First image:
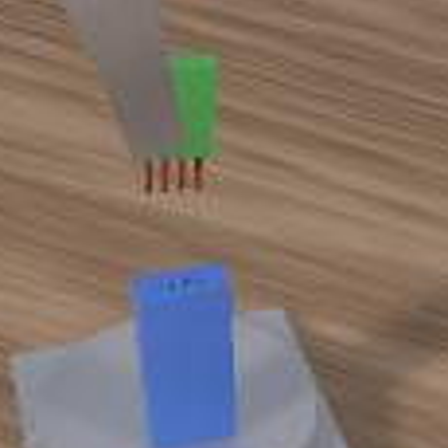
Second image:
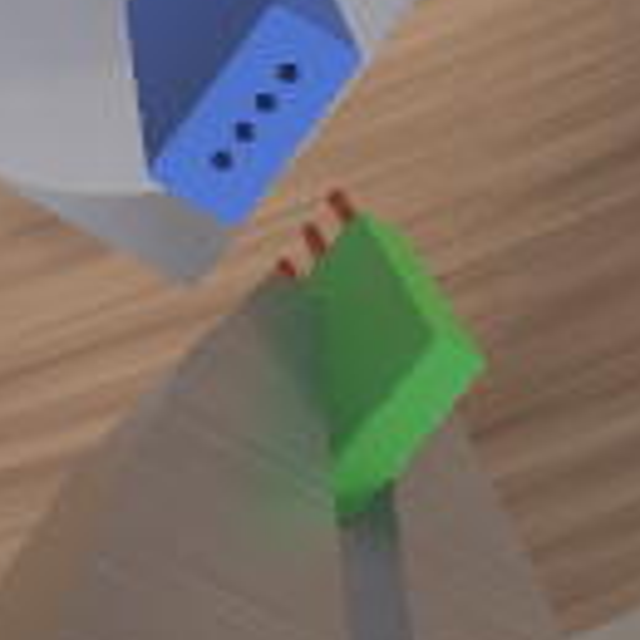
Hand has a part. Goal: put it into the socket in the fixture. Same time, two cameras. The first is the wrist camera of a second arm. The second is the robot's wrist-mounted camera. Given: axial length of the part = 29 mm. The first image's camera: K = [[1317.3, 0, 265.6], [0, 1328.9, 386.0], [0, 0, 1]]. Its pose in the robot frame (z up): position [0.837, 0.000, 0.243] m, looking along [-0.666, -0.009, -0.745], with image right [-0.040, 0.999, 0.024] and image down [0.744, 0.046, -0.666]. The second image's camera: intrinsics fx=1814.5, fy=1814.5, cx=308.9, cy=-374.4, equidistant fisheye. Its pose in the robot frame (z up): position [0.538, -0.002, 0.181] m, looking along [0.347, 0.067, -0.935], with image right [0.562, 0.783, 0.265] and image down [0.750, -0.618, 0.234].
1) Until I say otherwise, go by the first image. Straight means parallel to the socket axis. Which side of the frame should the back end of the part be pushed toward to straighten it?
Left

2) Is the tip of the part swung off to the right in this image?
No.

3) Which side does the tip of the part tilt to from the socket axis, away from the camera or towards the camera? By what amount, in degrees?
away, 1°
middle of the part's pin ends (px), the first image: (173, 190)
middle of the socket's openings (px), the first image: (180, 282)
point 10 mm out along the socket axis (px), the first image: (177, 244)
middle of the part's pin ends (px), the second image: (296, 248)
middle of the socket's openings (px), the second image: (254, 117)
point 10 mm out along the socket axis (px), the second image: (267, 163)
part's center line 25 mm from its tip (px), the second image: (374, 403)
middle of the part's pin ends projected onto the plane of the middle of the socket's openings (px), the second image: (260, 125)
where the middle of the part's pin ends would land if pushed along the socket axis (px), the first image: (179, 285)

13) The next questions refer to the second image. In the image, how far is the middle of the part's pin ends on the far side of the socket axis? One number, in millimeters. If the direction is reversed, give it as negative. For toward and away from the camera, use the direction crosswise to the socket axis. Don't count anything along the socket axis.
1.0

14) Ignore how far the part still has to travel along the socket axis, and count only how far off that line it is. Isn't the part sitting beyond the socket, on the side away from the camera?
Yes
